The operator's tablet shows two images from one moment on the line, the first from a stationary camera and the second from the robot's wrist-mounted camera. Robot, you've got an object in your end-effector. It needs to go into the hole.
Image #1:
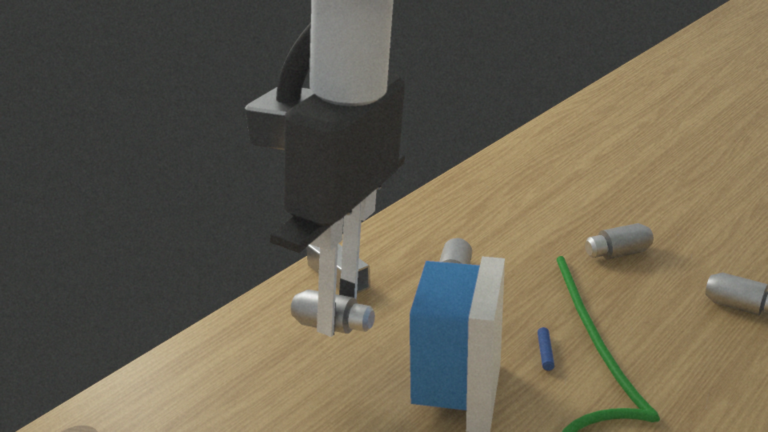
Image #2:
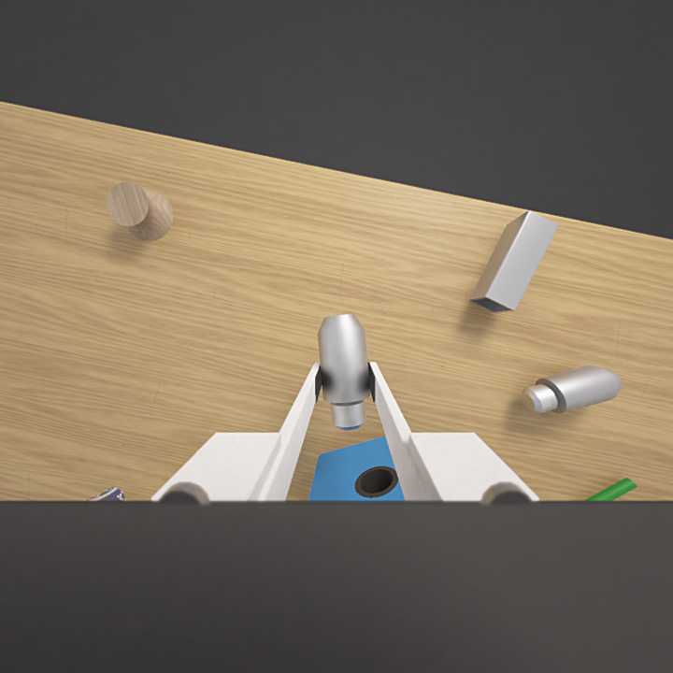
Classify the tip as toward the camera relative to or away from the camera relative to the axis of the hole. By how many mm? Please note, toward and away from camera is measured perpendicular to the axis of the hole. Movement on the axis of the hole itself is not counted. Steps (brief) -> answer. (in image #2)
Image #2: tip at (349, 425), hole at (376, 480)
Image #1: tip at (371, 319), hole at (419, 319)
Let g be the gap along the axis, d the offset away from image #2's camera, and s the offset to the right in image #2
s ≈ -4.7 mm
In image #2 it looks 24.3 mm out along the axis: 0.83 g + 0.56 d + 0.01 s = 24.3
In image #1 it looks 3.0 mm across the axis (down is positive): 0.86 d - 0.51 s = 3.0
Solving: g = 28.9 mm, d = 0.7 mm
Answer: away, 0.7 mm
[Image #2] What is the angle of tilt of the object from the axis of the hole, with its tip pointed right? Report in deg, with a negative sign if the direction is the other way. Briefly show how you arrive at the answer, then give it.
Tip at (349, 425)
50 mm back along its center line: (340, 319)
If it were straight, that would be at (319, 323)
The difference has a component of 21.4 px right
At about 2.15 px/mm, that's 21.4 / 2.15 = 10.0 mm
Its rear end leans asin(10.0 / 50) = 12° that way, so its tip points left
Answer: -12
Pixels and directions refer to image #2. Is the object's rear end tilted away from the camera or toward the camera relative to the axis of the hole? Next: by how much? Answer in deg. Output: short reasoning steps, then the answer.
If it were straight, the object would be seen about 68° from end-on
It's seen about 69° from end-on
Its rear end leans 69 - 68 = 1° away from the camera, so its tip points toward the camera
Answer: away, 1°
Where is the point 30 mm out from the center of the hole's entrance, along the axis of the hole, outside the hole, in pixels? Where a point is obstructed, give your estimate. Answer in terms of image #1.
(371, 314)
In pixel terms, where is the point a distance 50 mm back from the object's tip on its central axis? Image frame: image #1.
(298, 305)
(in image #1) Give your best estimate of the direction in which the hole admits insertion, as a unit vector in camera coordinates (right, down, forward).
[0.98, 0.08, -0.19]
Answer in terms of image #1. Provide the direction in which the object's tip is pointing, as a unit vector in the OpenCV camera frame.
[0.92, 0.13, -0.37]
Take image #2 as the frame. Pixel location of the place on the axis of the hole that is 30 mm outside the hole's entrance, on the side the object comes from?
(358, 420)
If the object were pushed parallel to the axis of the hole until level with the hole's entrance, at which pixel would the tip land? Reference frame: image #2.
(366, 482)
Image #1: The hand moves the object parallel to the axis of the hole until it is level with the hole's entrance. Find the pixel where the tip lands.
(418, 324)
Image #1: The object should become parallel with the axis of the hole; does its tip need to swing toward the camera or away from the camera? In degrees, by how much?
away, 11°
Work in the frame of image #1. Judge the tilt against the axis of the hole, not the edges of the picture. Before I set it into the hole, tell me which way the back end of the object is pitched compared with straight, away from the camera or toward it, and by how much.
Away from the camera by 11°
